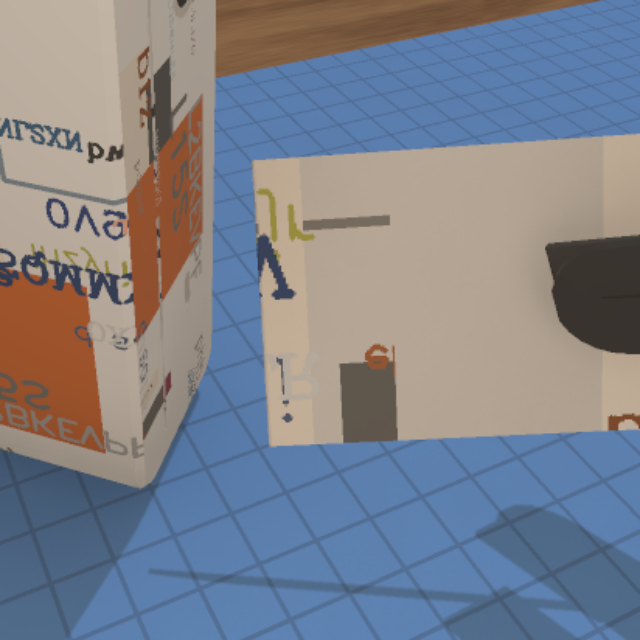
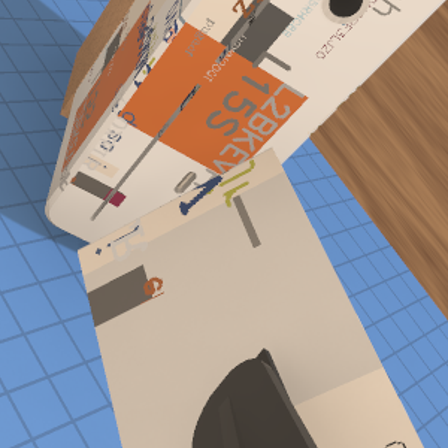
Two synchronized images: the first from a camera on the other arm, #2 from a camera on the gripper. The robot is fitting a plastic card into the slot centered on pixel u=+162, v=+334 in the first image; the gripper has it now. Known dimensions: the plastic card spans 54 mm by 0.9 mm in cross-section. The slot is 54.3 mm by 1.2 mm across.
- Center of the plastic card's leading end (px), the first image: (260, 307)
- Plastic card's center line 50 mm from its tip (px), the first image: (534, 291)
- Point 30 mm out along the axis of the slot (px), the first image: (316, 372)
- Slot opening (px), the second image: (140, 158)
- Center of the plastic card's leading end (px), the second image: (171, 201)
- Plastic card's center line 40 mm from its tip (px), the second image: (218, 333)
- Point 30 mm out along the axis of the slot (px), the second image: (128, 239)
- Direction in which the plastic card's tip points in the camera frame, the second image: [-0.21, -0.75, 0.62]
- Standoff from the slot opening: 16.9 mm
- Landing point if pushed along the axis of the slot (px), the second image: (175, 157)
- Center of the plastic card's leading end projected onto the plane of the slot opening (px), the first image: (175, 287)
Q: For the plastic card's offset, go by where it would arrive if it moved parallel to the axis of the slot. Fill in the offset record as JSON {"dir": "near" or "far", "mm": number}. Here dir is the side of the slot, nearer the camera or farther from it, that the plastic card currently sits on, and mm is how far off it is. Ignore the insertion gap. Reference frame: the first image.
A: {"dir": "far", "mm": 1.3}
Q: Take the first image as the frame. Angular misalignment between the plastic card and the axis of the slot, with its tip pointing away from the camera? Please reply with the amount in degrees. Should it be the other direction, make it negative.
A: -8
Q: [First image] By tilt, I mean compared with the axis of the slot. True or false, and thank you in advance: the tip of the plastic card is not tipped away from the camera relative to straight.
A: True
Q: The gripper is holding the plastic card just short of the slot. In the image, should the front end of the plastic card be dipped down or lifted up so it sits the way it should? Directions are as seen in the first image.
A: up
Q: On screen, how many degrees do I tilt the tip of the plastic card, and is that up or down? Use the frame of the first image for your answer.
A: 16°, up
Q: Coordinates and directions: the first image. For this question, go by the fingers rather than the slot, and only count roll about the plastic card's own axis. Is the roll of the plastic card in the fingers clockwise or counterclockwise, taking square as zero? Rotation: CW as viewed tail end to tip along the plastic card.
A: Clockwise
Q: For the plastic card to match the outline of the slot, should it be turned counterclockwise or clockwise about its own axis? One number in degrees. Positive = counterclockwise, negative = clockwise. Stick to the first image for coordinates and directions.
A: 31
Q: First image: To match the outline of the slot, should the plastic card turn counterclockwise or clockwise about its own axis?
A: Counterclockwise
